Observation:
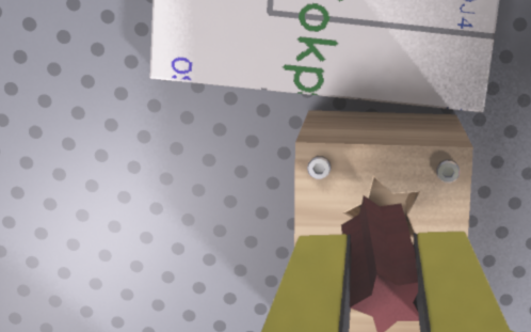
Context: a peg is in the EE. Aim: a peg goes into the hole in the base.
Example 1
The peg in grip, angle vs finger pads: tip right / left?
Left
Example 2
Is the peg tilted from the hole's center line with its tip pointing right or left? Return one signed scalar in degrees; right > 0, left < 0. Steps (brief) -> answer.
Tip at [374, 222]
20 mm back along its center line: [385, 278]
If it were straight, that would be at [374, 264]
The difference has a component of 10.6 px right
At about 5.32 px/mm, that's 10.6 / 5.32 = 2.0 mm
Its rear end leans asin(2.0 / 20) = 6° that way, so its tip points left
Answer: -6
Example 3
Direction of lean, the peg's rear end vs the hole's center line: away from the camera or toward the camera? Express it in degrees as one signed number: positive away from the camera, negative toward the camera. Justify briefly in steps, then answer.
If it were straight, the peg would be seen about 23° from end-on
It's seen about 32° from end-on
Its rear end leans 32 - 23 = 9° away from the camera, so its tip points toward the camera
Answer: 9
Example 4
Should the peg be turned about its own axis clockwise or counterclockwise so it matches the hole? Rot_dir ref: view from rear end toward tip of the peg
Clockwise
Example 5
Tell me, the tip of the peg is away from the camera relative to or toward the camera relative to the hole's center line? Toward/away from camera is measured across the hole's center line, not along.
Toward
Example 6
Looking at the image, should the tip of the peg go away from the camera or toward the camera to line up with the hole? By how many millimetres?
Away, 1.4 mm
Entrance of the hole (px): [385, 213]
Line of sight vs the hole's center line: 22°
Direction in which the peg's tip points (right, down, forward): [-0.11, -0.34, 0.93]
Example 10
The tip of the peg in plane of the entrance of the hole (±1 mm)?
No
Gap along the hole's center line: 8.1 mm
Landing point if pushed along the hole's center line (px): [374, 208]
